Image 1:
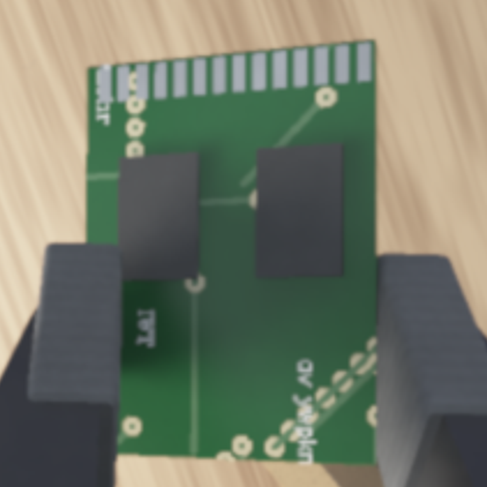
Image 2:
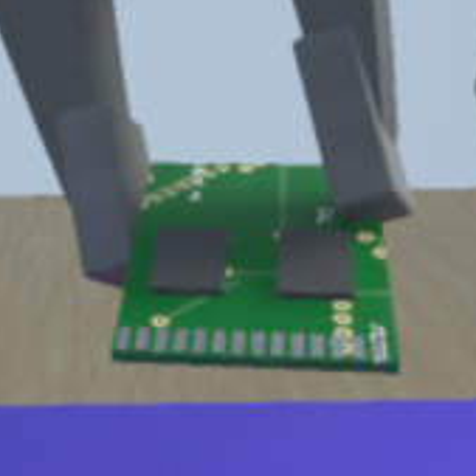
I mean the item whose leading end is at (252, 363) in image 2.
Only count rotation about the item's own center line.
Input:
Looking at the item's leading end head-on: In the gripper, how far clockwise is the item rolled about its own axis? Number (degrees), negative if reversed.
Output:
+19.6

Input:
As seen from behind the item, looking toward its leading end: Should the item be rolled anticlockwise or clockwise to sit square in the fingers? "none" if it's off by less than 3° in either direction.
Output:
clockwise

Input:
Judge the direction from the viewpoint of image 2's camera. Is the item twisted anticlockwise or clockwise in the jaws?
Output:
clockwise
